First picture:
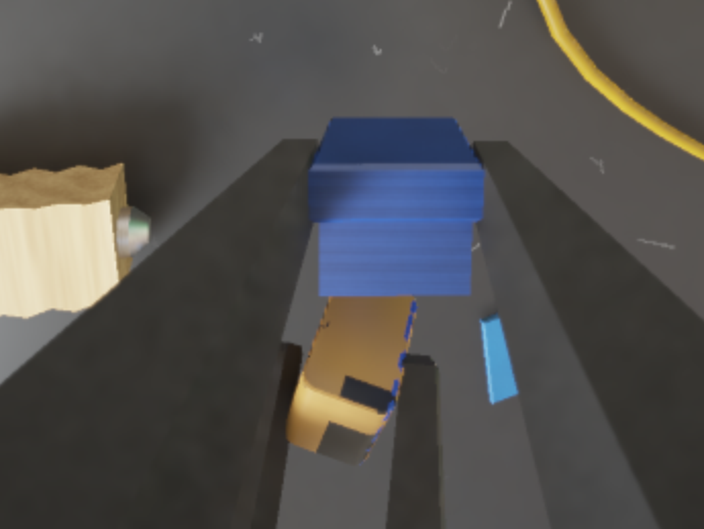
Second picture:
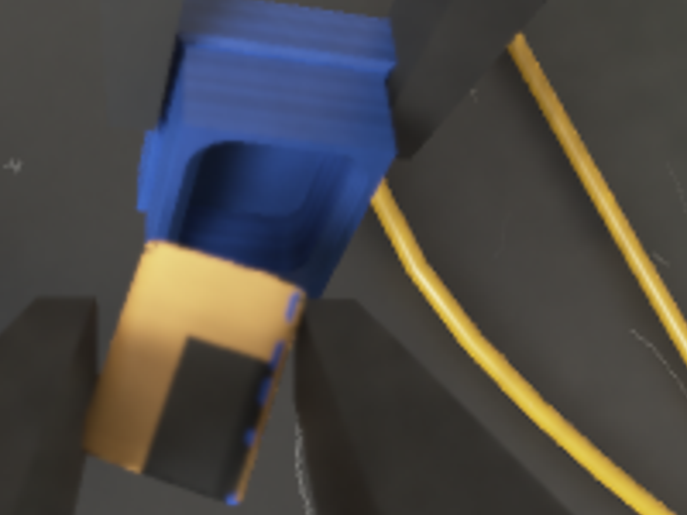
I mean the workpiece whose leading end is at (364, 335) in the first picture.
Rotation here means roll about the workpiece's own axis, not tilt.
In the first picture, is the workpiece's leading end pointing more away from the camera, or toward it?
Toward
